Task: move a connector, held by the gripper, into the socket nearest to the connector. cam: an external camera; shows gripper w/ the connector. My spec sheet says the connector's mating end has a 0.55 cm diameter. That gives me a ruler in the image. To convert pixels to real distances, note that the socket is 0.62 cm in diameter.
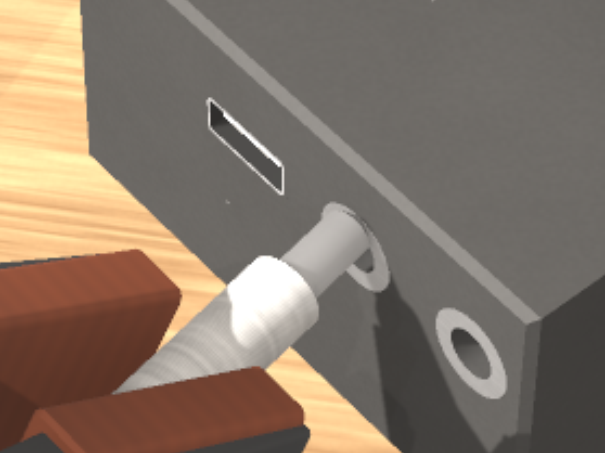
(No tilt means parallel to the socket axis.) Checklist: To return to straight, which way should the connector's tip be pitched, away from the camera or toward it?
The tip should be pitched 5° toward the camera.

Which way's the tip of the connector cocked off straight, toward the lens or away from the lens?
Away

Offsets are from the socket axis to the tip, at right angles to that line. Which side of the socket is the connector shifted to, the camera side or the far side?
The camera side, 3 mm.

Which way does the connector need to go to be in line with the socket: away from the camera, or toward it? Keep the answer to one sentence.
It needs to go away from the camera.

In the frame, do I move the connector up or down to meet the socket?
down

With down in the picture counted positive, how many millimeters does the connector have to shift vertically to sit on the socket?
2 mm

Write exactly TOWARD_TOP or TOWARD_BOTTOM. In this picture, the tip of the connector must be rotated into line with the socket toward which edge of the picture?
TOWARD_BOTTOM

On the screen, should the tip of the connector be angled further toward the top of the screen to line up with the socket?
No

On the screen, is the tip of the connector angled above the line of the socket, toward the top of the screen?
Yes
